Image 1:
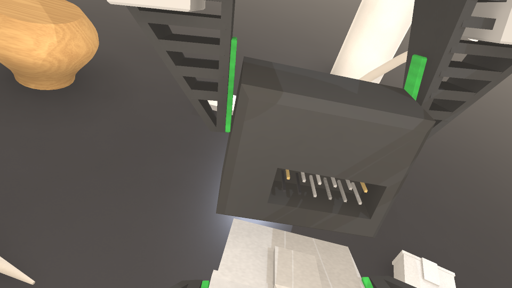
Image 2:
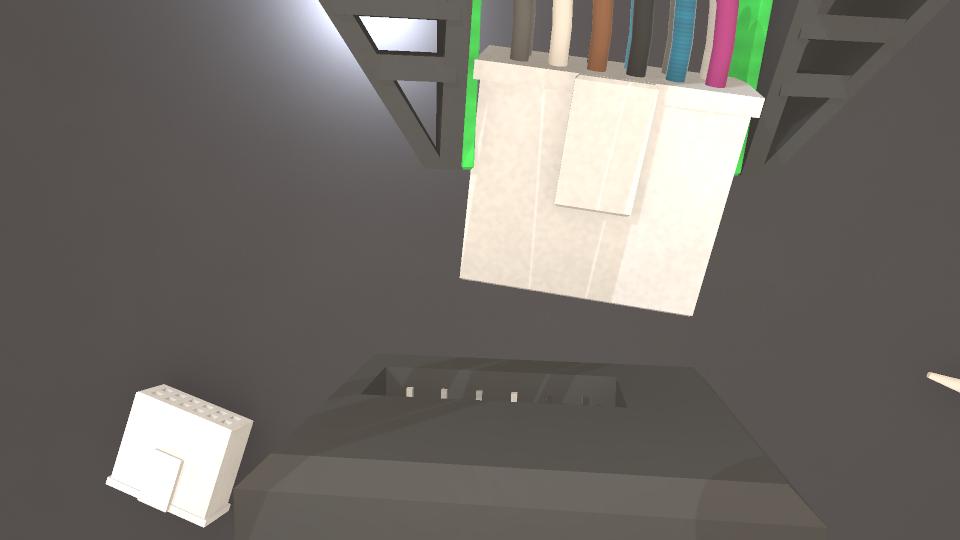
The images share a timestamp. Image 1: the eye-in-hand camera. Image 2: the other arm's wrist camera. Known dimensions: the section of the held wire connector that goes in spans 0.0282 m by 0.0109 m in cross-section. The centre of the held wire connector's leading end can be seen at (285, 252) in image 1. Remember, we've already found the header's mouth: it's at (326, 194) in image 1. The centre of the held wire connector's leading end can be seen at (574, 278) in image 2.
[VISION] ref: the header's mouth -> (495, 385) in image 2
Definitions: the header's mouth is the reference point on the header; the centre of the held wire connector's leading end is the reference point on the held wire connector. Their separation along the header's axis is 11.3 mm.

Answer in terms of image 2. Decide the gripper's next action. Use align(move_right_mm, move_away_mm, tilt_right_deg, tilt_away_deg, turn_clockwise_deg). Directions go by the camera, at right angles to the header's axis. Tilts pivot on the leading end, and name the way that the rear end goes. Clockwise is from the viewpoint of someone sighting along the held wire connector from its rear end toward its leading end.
align(-9.2, -10.6, -7, 19, -1)
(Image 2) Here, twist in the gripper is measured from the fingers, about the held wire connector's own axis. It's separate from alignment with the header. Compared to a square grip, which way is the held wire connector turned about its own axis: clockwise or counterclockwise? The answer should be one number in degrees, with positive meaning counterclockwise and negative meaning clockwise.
-15.5
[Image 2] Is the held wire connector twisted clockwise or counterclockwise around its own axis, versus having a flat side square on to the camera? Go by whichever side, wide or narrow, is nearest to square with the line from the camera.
counterclockwise
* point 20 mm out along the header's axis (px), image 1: (342, 255)
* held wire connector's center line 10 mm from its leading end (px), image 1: (286, 274)
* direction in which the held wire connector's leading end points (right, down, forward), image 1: [0.06, -0.18, 0.98]
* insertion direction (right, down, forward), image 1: [0.00, -0.51, 0.86]
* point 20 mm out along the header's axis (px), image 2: (498, 211)
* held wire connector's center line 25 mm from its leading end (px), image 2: (613, 80)
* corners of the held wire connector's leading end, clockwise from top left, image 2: (473, 244), (680, 277), (691, 318), (459, 279)
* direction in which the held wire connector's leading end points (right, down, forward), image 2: [-0.11, 0.89, 0.45]
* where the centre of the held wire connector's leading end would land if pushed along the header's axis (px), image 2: (571, 364)
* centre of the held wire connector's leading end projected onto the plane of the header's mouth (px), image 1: (282, 220)
